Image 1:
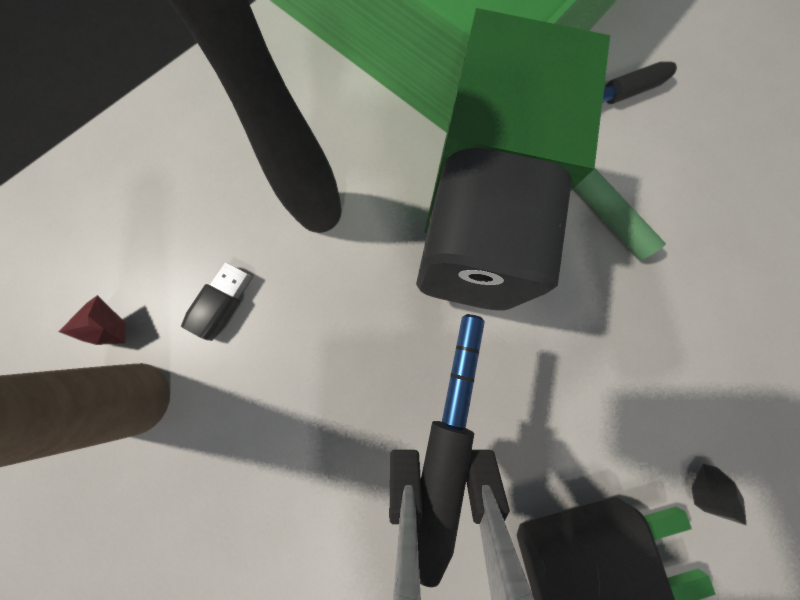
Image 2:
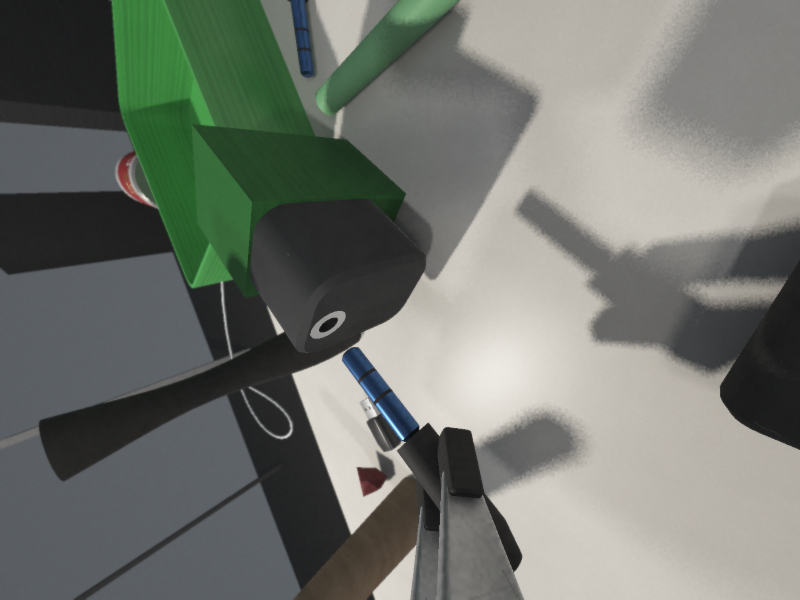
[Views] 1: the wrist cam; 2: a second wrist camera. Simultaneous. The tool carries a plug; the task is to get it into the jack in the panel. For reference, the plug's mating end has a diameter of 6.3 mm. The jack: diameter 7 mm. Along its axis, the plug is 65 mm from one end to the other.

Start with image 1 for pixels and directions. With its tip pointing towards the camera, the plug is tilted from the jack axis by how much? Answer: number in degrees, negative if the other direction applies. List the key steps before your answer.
If it were straight, the plug would be seen about 80° from end-on
It's seen about 80° from end-on
Its back end leans 80 - 80 = 0°
So: 0
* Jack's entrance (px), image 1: (480, 277)
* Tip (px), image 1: (473, 316)
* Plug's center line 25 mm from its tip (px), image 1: (456, 407)
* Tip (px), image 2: (348, 351)
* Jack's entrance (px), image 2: (328, 324)
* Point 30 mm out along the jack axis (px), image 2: (386, 402)
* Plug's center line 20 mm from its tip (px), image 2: (389, 405)
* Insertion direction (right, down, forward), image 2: [-0.62, -0.70, 0.36]
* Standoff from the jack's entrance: 11.3 mm
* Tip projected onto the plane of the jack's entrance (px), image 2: (328, 324)
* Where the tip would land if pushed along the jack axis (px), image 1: (480, 277)
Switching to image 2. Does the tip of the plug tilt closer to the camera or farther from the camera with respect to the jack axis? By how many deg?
0°
